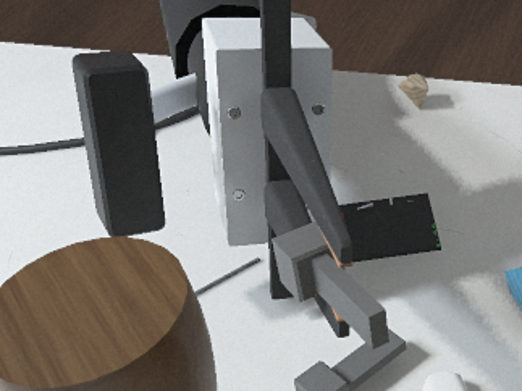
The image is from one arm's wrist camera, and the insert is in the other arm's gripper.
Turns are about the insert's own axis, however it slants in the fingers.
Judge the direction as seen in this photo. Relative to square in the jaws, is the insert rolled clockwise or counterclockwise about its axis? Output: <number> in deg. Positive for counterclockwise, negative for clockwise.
10
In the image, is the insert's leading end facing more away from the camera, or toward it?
Toward
